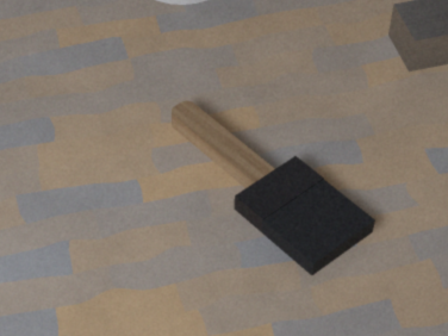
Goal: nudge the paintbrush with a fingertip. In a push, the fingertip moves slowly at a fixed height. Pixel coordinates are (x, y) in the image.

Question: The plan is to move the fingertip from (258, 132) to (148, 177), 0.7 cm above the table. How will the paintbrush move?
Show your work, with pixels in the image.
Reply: In the image, it goes mostly left.
The center of mass is at (273, 189).
The push's line passes above the center of mass.
Pushing left, above the center of mass, turns it counterclockwise.
Answer: It slides, and turns counterclockwise by about 40° (seen from above).
